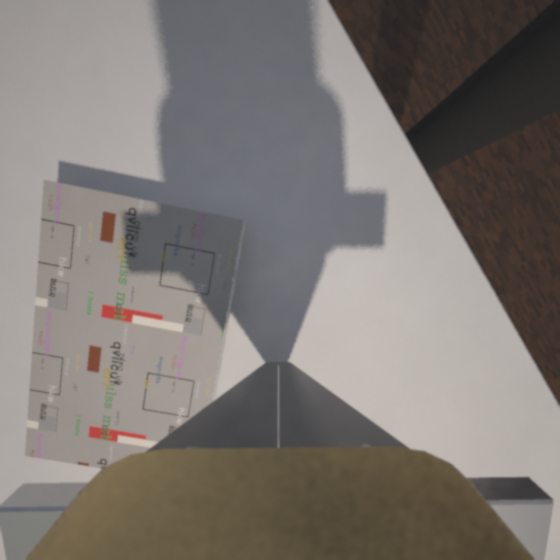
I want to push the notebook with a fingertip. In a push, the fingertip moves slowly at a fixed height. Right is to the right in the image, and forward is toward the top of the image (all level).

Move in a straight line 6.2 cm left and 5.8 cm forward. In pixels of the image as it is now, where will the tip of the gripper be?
(143, 254)

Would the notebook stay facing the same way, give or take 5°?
No
